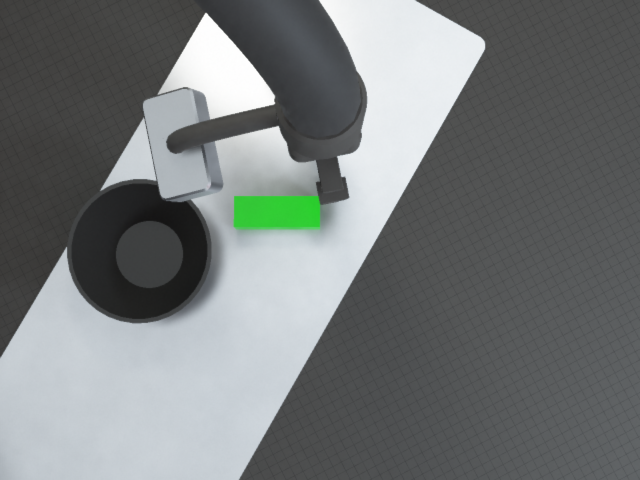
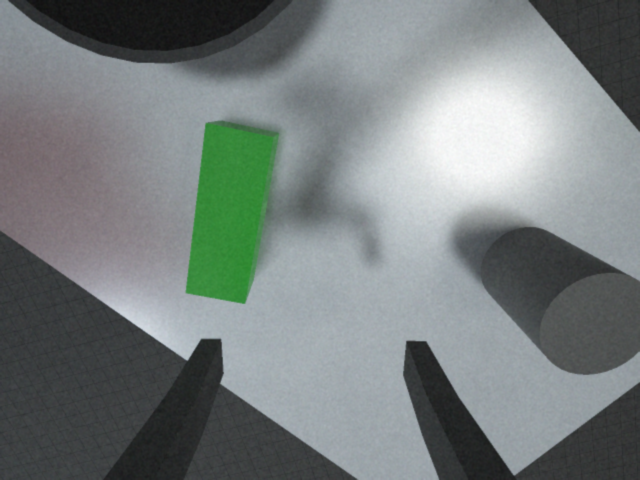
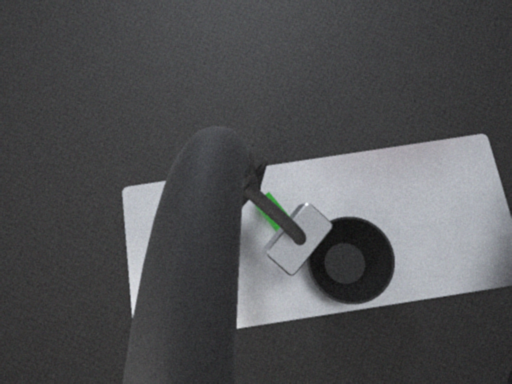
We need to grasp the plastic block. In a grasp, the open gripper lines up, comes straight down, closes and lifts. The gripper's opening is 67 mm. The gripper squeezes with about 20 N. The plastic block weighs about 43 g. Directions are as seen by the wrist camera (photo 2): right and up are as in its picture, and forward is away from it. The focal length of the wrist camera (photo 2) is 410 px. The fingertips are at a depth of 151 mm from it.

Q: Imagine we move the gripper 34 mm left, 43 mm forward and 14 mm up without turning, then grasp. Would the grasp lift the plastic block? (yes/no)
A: no

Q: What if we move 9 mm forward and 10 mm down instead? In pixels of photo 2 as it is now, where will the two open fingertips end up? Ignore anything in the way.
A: [228, 375] and [400, 377]

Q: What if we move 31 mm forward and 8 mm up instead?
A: [239, 317] and [389, 319]

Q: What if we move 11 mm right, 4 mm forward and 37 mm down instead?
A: [253, 452] and [430, 453]
